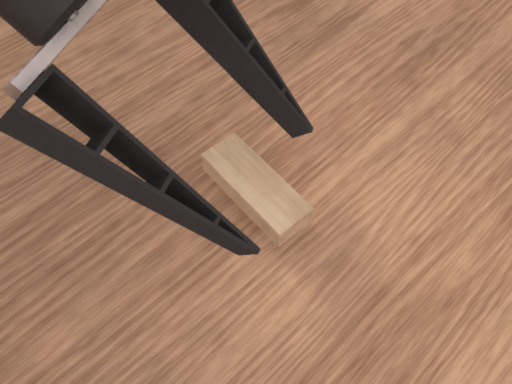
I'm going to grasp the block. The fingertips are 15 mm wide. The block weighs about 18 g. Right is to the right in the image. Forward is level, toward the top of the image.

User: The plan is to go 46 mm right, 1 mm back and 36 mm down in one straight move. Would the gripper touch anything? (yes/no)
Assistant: yes
